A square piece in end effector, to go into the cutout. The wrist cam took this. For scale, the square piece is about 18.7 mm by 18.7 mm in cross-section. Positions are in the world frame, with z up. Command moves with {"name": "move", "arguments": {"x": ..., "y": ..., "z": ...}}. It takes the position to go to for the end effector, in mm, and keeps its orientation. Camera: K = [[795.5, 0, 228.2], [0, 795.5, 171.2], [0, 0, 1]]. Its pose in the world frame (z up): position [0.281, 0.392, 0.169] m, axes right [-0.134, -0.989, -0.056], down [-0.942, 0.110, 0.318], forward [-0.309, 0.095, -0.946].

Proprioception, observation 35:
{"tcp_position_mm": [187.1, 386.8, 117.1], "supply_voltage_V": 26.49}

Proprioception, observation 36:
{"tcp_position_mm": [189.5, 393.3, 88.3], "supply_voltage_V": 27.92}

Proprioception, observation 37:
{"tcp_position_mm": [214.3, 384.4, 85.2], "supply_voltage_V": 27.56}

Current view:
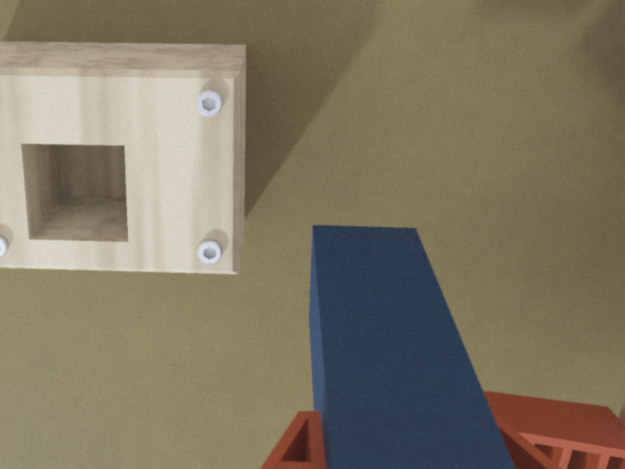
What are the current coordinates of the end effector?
[214.3, 384.4, 85.2]
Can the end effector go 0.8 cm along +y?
{"name": "move", "arguments": {"x": 214.3, "y": 392.4, "z": 85.2}}
